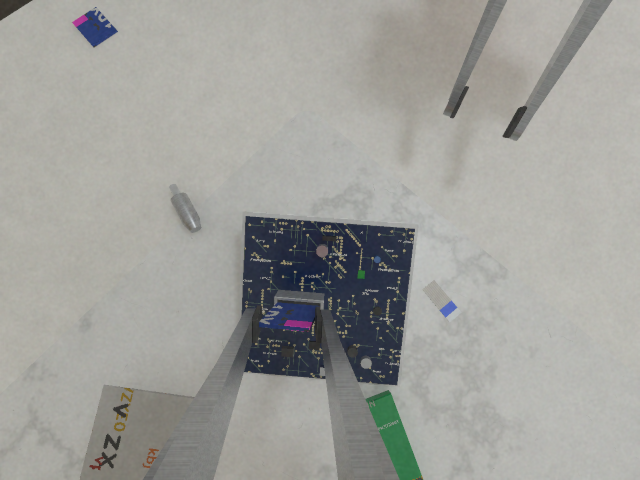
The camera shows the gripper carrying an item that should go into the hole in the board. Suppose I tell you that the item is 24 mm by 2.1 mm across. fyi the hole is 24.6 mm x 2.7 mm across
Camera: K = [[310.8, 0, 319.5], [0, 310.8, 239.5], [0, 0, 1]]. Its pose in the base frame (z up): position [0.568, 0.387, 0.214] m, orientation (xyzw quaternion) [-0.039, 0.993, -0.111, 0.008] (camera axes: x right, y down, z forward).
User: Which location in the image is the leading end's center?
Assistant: (298, 305)
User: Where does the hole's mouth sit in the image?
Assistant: (298, 304)
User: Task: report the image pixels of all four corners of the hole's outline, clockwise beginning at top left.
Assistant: (277, 299), (320, 303), (320, 308), (277, 304)
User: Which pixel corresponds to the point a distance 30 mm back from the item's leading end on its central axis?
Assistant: (284, 325)
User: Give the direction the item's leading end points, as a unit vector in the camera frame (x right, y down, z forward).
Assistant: [0.14, -0.10, 0.99]
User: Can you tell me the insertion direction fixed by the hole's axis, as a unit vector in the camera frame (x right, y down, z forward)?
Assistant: [0.04, -0.13, 0.99]
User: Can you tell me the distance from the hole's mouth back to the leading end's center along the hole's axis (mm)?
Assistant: 3.1 mm
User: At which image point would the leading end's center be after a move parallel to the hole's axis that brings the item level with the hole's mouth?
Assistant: (298, 304)
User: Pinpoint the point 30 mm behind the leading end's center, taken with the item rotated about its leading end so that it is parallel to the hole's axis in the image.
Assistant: (291, 328)
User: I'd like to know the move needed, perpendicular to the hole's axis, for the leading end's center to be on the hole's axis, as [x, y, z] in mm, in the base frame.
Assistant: [0.0, 0.0, 0.0]
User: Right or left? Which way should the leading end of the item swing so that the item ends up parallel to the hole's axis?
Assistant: Left
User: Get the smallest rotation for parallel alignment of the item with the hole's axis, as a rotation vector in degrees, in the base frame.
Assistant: [-1, -6, 2]
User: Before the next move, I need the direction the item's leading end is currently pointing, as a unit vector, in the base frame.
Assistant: [-0.11, -0.32, -0.94]
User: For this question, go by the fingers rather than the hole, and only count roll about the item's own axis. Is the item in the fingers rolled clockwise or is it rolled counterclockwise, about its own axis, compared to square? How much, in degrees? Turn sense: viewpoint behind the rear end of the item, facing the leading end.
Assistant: Clockwise, 0.3°
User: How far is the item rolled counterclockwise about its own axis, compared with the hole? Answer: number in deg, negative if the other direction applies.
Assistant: 2.0
